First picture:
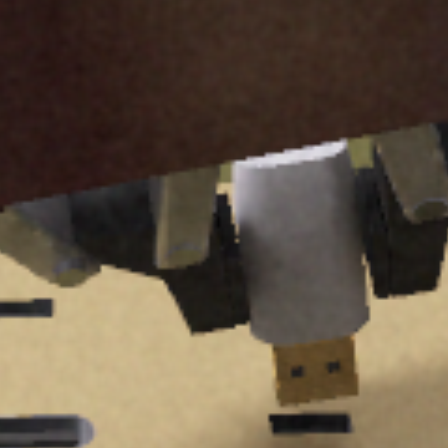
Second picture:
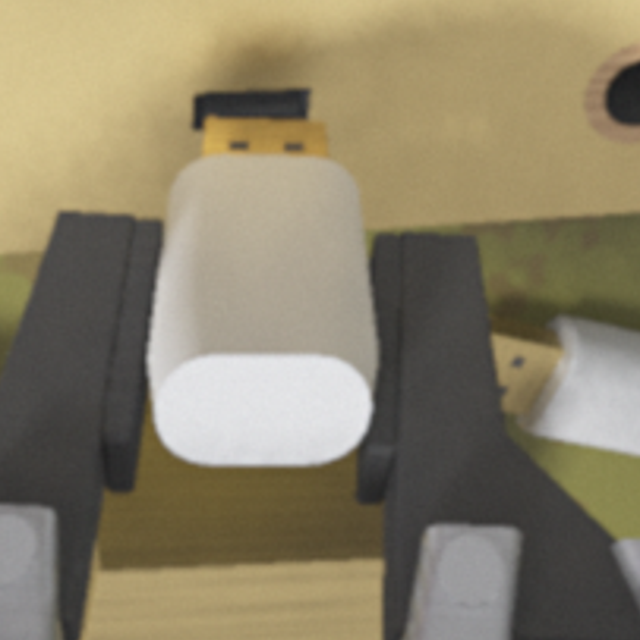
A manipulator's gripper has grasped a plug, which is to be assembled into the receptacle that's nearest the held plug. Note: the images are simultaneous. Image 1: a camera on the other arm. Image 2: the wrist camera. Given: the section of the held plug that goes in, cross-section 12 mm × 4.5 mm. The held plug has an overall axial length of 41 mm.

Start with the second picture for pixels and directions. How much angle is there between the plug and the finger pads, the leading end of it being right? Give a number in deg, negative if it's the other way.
-3

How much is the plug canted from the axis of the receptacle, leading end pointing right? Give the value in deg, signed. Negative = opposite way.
6

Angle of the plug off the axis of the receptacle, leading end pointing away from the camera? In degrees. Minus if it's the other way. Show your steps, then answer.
Leading end at [265, 139]
30 mm back along its center line: [264, 320]
If it were straight, that would be at [312, 359]
The difference has a component of 45.2 px towards the camera
At about 9.46 px/mm, that's 45.2 / 9.46 = 4.8 mm
Its tail end leans asin(4.8 / 30) = 9° that way, so its leading end points away from the camera
Answer: 9

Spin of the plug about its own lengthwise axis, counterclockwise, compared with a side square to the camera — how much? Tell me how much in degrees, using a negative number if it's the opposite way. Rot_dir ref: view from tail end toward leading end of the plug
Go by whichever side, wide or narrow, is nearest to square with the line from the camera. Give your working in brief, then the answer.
Across its leading end, its midline runs from [204, 137] to [324, 140]
Square to the camera, that would run from [204, 140] to [324, 137]
So it's rolled about 3° clockwise
Answer: -3

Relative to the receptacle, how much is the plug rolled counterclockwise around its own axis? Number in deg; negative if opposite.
0

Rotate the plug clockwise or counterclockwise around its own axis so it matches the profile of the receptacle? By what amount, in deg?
0°
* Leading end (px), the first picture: [317, 393]
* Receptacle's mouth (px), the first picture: [310, 423]
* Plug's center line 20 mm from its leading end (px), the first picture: [304, 277]
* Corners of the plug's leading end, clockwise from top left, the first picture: [275, 391], [354, 380], [359, 395], [279, 407]
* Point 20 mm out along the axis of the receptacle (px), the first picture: [319, 317]
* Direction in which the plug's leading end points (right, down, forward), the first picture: [0.16, 0.87, 0.47]
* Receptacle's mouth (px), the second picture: [251, 109]
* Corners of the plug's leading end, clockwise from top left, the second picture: [205, 116], [326, 120], [323, 161], [203, 157]
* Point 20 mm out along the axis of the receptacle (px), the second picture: [278, 236]
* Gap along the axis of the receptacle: 5.5 mm
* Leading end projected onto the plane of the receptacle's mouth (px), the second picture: [258, 107]
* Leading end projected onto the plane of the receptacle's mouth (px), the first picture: [314, 422]
